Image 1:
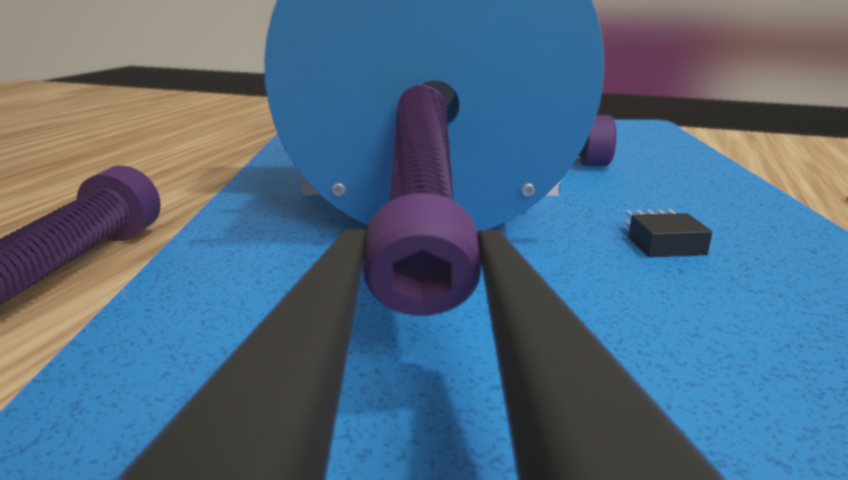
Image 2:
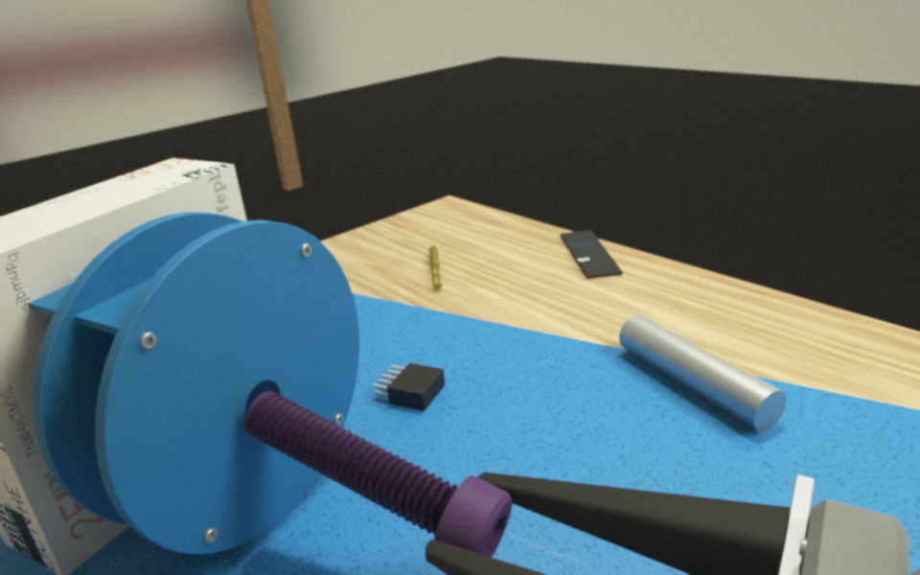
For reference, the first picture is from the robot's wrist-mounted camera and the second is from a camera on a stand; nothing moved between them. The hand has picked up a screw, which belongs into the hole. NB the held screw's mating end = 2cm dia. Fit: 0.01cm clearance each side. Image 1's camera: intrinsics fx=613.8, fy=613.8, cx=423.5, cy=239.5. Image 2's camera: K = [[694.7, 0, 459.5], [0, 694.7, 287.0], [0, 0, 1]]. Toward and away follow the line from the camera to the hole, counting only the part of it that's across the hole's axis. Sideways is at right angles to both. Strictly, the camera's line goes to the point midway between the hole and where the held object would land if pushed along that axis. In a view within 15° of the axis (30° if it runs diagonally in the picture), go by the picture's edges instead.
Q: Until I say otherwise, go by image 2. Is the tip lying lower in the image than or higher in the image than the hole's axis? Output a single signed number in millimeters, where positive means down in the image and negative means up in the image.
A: 3.7
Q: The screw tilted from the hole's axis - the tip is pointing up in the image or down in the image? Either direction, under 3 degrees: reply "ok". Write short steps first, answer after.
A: Tip at (260, 412)
50 mm back along its center line: (360, 465)
If it were straight, that would be at (358, 443)
The difference has a component of 20.2 px down in the image
At about 2.73 px/mm, that's 20.2 / 2.73 = 7.4 mm
Its rear end leans asin(7.4 / 50) = 9° that way, so its tip points up in the image
Answer: Up
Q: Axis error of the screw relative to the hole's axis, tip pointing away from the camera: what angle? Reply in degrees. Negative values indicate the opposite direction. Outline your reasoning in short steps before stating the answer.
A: Tip at (260, 412)
50 mm back along its center line: (360, 465)
If it were straight, that would be at (358, 443)
The difference has a component of 11.1 px away from the camera
At about 1.42 px/mm, that's 11.1 / 1.42 = 7.8 mm
Its rear end leans asin(7.8 / 50) = 9° that way, so its tip points towards the camera
Answer: -9
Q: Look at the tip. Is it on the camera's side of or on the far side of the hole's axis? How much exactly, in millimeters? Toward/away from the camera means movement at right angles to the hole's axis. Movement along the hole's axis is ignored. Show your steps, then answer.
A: Tip at (260, 412), hole at (263, 403)
Gap along the axis ≈ 3.6 mm
Pushed straight in, it lands at (254, 410)
Its miss has a component of 6.3 px towards the camera
Scale that way ≈ 1.62 px/mm
Offset = 6.3 / 1.62 = 3.9 mm
Answer: Camera's side, 3.9 mm
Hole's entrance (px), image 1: (434, 105)
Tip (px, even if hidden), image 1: (421, 106)
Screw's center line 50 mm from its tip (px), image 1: (421, 167)
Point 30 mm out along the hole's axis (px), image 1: (436, 121)
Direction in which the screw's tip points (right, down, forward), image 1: [0.00, -0.58, 0.81]
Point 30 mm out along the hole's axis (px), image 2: (318, 421)
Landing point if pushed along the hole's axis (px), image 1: (421, 105)
